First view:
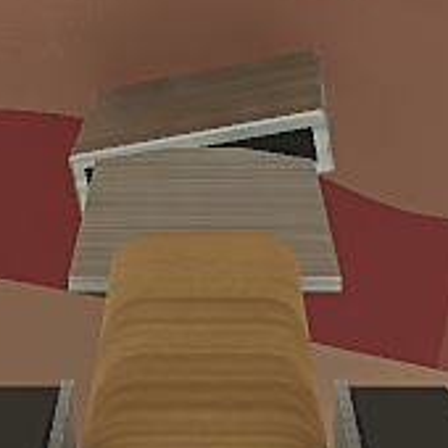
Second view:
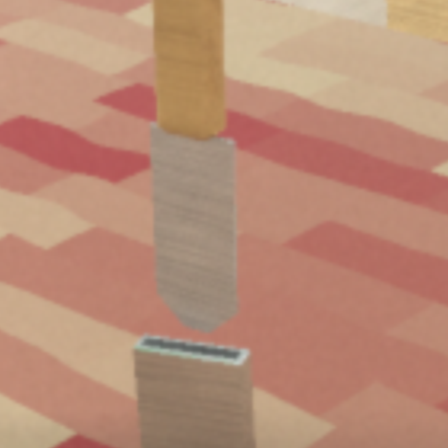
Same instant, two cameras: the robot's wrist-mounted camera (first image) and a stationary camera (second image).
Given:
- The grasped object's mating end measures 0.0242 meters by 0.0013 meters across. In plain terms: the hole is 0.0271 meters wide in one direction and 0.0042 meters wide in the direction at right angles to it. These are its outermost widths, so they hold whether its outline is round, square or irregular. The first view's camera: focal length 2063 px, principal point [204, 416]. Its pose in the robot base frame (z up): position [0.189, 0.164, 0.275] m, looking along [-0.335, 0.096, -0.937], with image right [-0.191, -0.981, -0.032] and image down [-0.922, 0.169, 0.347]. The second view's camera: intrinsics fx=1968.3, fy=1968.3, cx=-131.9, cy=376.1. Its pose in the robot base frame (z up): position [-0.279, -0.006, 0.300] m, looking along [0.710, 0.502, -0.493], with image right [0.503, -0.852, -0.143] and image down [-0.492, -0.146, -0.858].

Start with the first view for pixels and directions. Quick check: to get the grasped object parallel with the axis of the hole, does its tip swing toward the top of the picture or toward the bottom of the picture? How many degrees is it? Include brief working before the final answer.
Tip at [204, 150]
50 mm back along its center line: [204, 265]
If it were straight, that would be at [187, 273]
The difference has a component of 8.0 px toward the top of the picture
At about 10.47 px/mm, that's 8.0 / 10.47 = 0.8 mm
Its tail end leans asin(0.8 / 50) = 1° that way, so its tip points toward the bottom of the picture
Answer: 1° up
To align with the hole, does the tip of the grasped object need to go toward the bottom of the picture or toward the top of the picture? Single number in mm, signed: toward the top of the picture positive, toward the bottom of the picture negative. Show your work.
Tip at [204, 150], hole at [201, 164]
Gap along the axis ≈ 4.5 mm
Pushed straight in, it lands at [205, 141]
Its miss has a component of 23.4 px toward the top of the picture
Scale that way ≈ 8.39 px/mm
Offset = 23.4 / 8.39 = 2.8 mm
Answer: -2.8
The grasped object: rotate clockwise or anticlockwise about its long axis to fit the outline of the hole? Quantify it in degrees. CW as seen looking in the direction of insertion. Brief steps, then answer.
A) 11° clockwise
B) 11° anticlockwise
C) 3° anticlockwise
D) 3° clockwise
Across its tip, its midline runs from [170, 150] to [238, 150]
Matched to the hole, that would run from [171, 156] to [237, 143]
So it's rolled about 11° clockwise
Answer: B
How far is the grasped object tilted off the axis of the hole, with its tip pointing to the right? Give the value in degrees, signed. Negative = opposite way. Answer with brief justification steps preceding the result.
Tip at [204, 150]
50 mm back along its center line: [204, 265]
If it were straight, that would be at [187, 273]
The difference has a component of 17.2 px to the right
At about 10.87 px/mm, that's 17.2 / 10.87 = 1.6 mm
Its tail end leans asin(1.6 / 50) = 2° that way, so its tip points to the left
Answer: -2
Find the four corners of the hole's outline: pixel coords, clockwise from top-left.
[84, 168], [311, 126], [318, 161], [92, 202]
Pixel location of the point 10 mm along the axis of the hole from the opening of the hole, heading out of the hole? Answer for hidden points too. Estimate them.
[198, 185]
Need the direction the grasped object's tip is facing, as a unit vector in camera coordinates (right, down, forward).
[0.00, -0.33, 0.94]
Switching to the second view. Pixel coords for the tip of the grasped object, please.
[197, 329]
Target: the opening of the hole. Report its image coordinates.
[190, 348]
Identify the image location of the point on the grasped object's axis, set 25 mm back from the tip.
[194, 244]
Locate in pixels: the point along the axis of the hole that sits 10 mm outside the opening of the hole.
[188, 315]
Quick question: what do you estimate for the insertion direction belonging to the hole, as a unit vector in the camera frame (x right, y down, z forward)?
[0.14, 0.86, 0.49]
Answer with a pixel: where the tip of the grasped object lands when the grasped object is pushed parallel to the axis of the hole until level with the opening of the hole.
[198, 344]
